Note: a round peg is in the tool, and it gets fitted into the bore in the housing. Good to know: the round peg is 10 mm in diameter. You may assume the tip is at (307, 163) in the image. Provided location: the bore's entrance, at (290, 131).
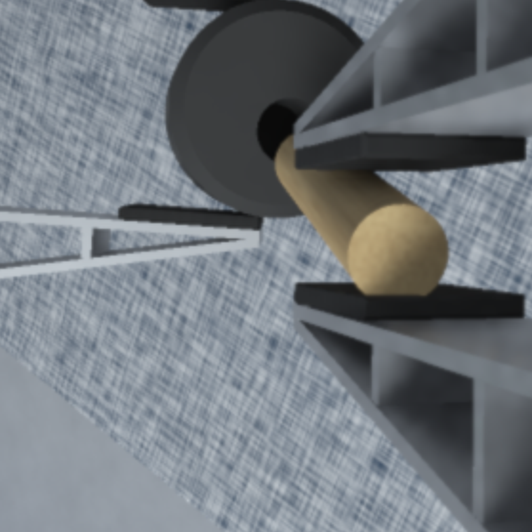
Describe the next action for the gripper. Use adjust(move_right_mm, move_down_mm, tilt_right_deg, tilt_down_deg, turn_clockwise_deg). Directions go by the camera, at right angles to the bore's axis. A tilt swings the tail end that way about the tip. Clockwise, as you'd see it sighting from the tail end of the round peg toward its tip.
adjust(-0.4, -5.1, 1, -8, 0)

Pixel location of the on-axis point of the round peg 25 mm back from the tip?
(336, 191)

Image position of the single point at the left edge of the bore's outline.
(256, 131)

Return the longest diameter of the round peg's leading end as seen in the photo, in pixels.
66

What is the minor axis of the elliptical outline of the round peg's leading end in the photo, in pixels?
64

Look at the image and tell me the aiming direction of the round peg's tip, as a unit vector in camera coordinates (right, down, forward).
[-0.11, -0.21, 0.97]

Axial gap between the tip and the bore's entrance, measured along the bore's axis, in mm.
Unclear from nearly end-on: roughly 6 to 25 mm. A side view would help.

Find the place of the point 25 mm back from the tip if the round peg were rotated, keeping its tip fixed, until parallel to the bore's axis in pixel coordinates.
(340, 164)

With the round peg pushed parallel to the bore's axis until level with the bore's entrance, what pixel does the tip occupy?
(292, 163)

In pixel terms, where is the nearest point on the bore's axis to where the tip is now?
(305, 129)
